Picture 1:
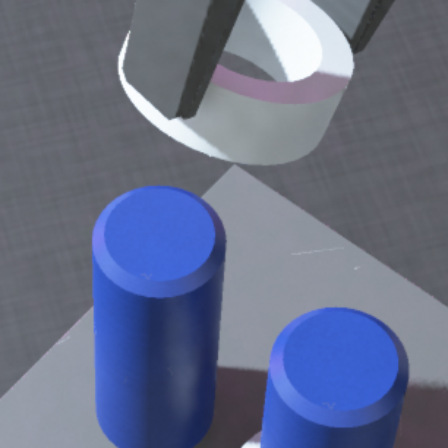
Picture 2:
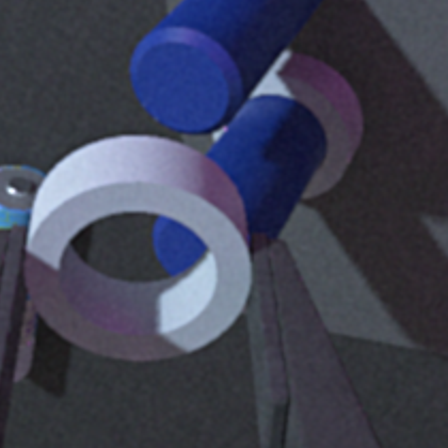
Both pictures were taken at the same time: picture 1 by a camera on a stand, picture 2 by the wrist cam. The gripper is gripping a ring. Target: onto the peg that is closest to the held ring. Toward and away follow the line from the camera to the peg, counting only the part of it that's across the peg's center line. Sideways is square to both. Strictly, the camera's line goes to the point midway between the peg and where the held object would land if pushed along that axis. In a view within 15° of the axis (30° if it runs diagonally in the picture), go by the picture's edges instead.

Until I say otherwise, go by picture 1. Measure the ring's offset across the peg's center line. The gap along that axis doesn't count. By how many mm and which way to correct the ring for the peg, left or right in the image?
9 mm left
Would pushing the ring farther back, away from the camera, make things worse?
Yes
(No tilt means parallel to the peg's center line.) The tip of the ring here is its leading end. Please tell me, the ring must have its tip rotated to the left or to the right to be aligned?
To the right.
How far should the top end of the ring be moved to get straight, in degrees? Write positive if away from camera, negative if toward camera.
-17.0°
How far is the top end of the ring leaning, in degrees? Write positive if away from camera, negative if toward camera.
+17.0°
